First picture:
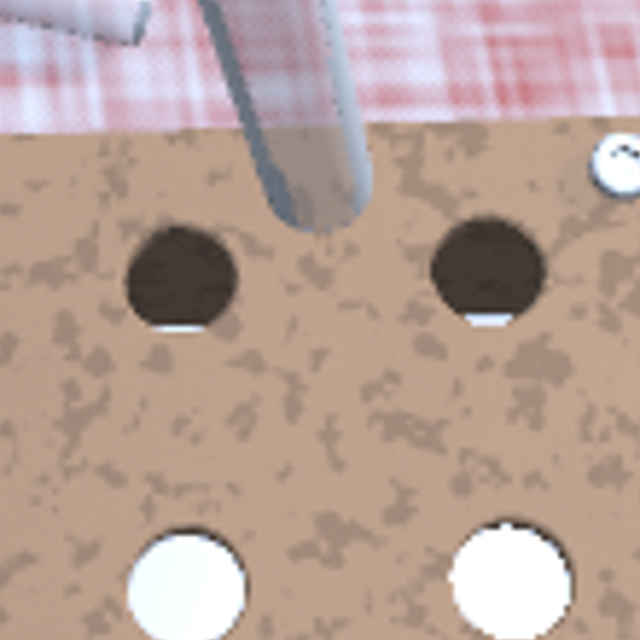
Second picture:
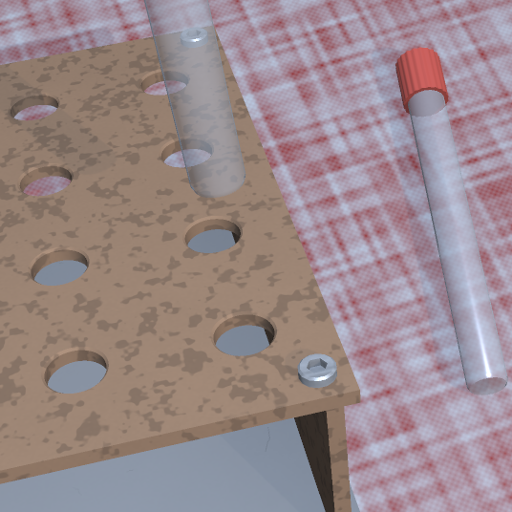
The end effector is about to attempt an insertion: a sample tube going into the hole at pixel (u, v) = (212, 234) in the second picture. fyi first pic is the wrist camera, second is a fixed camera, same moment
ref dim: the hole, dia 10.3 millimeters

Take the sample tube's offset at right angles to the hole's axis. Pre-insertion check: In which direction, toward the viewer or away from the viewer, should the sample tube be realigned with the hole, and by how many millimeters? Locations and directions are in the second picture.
Away from the viewer, 12.6 mm
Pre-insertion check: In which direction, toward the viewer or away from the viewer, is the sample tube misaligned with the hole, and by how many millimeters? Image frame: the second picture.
Toward the viewer, 12.6 mm
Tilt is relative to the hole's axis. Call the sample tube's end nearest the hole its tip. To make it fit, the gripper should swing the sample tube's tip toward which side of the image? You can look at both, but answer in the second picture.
Left
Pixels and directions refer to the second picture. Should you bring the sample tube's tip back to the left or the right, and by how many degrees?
The left, 4°
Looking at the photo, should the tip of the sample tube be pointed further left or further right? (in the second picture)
It should be pointed further left.
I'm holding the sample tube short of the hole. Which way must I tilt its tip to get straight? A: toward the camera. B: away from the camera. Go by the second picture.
B
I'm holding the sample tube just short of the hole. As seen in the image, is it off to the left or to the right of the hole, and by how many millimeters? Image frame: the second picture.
To the right, 2.4 mm
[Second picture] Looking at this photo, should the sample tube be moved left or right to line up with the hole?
It should be moved left.
